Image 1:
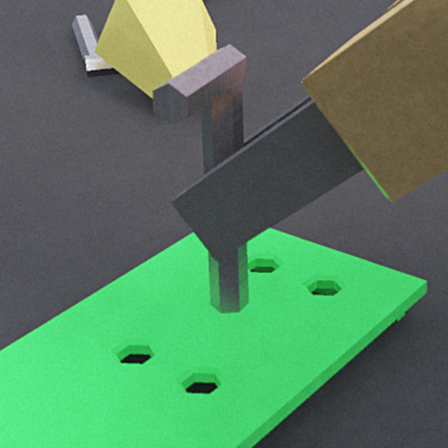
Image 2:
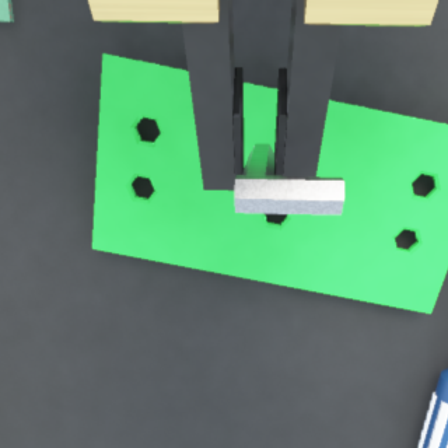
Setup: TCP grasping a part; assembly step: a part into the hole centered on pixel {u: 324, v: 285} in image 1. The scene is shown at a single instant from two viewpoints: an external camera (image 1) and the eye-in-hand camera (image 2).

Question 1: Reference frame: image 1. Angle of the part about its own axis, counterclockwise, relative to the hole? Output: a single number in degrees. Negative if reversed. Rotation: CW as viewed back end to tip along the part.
10
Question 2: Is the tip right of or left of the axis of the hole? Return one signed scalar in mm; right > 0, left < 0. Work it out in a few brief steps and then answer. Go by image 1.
Tip at (229, 305), hole at (324, 285)
Gap along the axis ≈ 11.8 mm
Pushed straight in, it lands at (232, 363)
Its miss has a component of 93.5 px left
Scale that way ≈ 5.45 px/mm
Offset = 93.5 / 5.45 = 17.2 mm
Answer: -17.2
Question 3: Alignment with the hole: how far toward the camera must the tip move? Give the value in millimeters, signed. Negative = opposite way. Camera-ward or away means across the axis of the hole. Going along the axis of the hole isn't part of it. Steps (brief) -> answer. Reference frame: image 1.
Image 1: tip at (229, 305), hole at (324, 285)
Image 2: tip at (262, 155), hole at (147, 130)
Let g be the gap along the axis, d the offset away from image 1's camera, and s the offset to the right in image 1
s ≈ -17.1 mm
In image 1 it looks -3.4 mm out along the axis: 0.85 g + 0.52 d + 0.02 s = -3.4
In image 2 it looks -21.7 mm out along the axis: 0.25 g + 0.97 d + 0.01 s = -21.7
Solving: g = 11.8 mm, d = -25.2 mm
Answer: -25.2
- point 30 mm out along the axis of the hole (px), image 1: (324, 144)
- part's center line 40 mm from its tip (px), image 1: (220, 84)
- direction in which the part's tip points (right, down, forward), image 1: [0.00, 0.91, 0.41]
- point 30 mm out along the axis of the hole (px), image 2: (115, 147)
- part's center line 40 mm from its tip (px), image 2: (255, 191)
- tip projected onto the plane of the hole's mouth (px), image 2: (263, 148)
